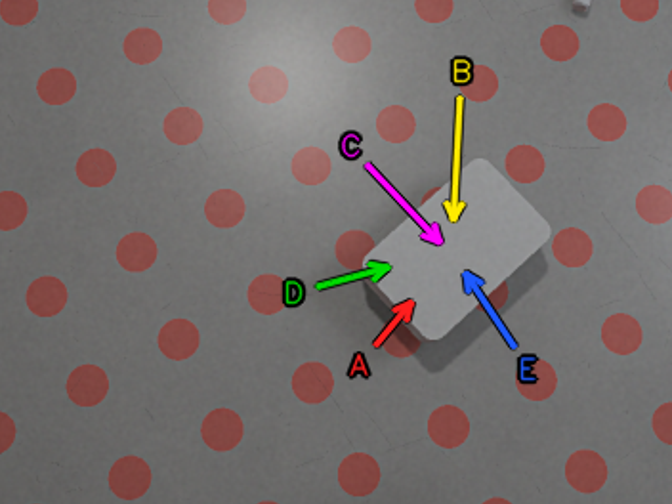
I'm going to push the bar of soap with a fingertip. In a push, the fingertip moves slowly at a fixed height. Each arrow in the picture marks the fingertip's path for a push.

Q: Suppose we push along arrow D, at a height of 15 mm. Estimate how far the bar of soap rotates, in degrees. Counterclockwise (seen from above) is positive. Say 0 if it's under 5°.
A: 0

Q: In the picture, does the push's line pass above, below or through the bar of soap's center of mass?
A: Through it

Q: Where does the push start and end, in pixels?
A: From (318, 286) to (387, 267)
